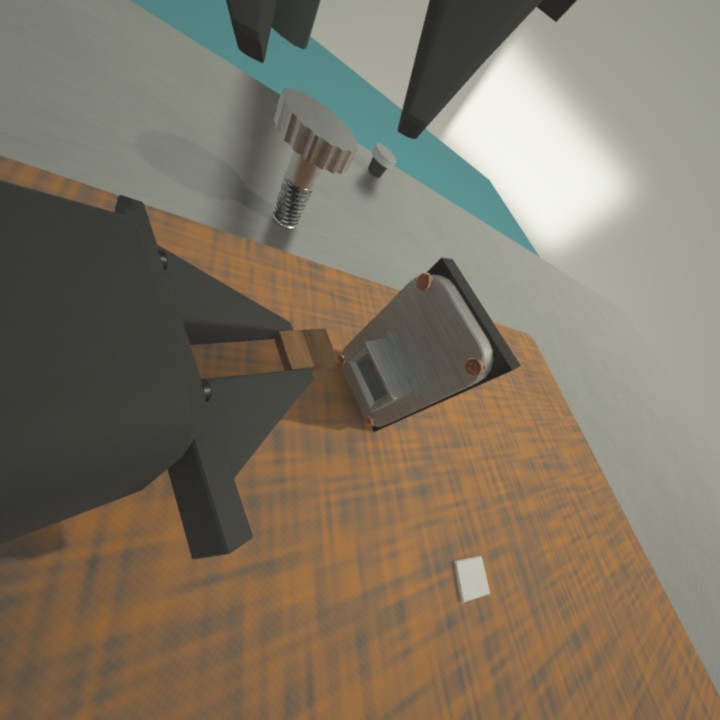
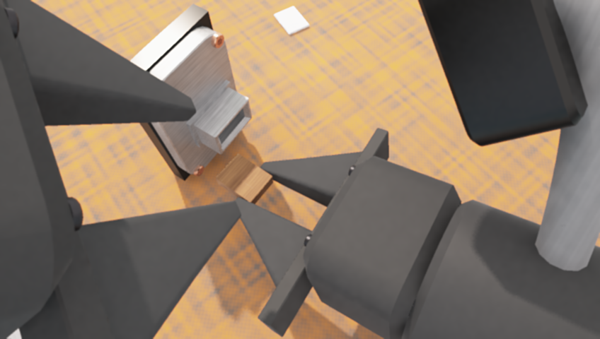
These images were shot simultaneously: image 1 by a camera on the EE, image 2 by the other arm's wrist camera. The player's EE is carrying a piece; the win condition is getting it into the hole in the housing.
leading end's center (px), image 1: [329, 348]
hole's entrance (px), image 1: [367, 378]
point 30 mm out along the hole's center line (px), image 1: [308, 396]
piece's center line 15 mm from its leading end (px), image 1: [298, 352]
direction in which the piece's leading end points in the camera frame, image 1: [0.76, -0.13, 0.63]
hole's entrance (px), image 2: [235, 127]
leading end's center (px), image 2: [227, 168]
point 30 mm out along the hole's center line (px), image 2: [284, 155]
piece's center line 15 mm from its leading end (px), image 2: [251, 184]
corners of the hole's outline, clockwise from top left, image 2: [245, 107], [247, 118], [224, 146], [220, 136]
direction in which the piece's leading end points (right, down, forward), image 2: [-0.81, -0.53, 0.26]
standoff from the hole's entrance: 9 mm
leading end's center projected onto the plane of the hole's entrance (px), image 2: [213, 159]
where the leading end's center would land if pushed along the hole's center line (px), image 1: [345, 345]
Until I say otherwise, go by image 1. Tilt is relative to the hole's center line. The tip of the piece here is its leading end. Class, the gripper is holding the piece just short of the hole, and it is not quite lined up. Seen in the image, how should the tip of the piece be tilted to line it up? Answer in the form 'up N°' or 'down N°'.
up 3°
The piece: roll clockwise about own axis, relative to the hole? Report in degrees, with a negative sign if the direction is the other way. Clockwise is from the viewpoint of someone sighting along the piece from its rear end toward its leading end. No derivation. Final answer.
1
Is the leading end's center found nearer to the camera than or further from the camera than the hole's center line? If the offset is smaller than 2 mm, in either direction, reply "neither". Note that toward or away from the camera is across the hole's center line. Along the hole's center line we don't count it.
further
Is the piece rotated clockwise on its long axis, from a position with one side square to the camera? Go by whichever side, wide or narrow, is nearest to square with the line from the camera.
no
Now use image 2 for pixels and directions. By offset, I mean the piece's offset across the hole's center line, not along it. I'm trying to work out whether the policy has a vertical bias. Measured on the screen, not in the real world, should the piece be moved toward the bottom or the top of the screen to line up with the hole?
Top
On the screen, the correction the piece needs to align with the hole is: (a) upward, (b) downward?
(a) upward
